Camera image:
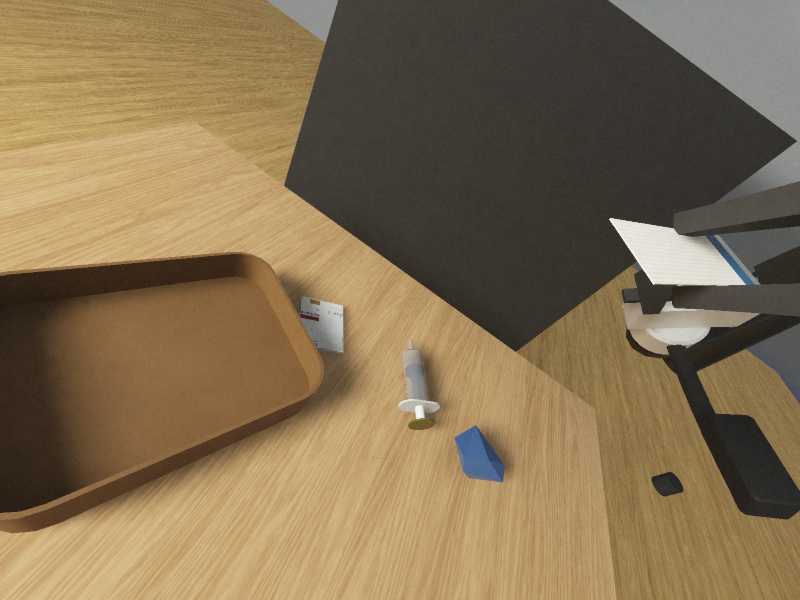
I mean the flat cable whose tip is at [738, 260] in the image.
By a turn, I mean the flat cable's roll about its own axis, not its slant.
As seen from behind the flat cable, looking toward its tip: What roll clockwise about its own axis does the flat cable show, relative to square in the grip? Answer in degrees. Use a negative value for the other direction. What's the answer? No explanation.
-31
